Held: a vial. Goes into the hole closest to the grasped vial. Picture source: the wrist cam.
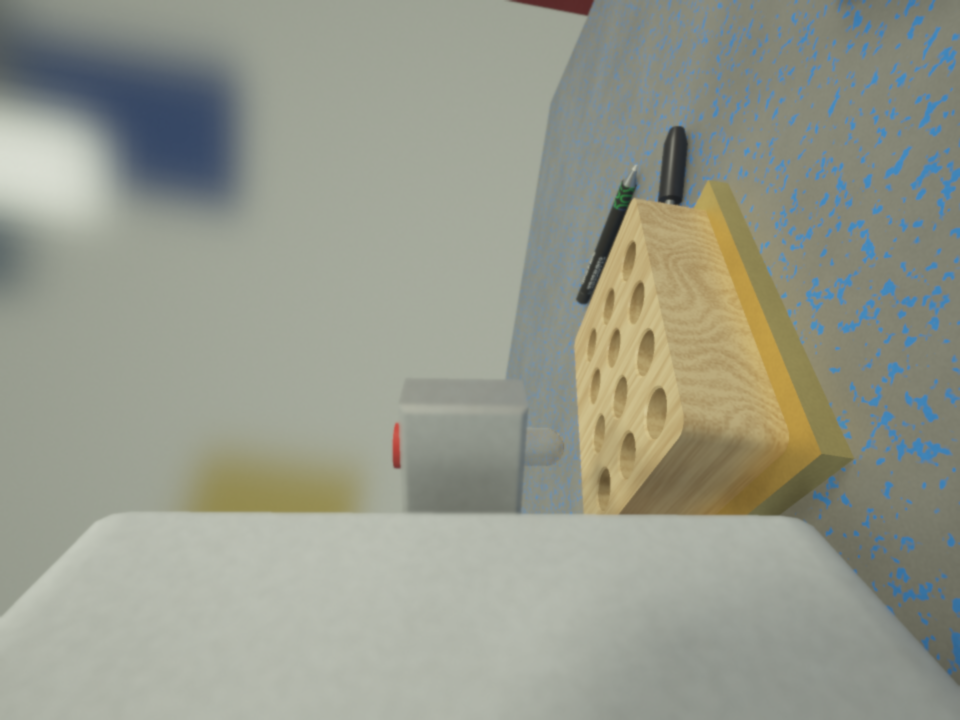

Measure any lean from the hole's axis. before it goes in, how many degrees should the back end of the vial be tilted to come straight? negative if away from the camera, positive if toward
+2.3°
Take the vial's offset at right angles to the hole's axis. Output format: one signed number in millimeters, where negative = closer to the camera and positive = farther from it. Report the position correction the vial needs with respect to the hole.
-1.6
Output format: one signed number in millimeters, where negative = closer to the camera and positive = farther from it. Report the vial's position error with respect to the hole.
1.6
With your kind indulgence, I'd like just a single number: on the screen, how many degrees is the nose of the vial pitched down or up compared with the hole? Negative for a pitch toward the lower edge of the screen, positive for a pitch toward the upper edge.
+7.7°
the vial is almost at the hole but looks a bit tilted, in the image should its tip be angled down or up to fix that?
its tip should be angled down.
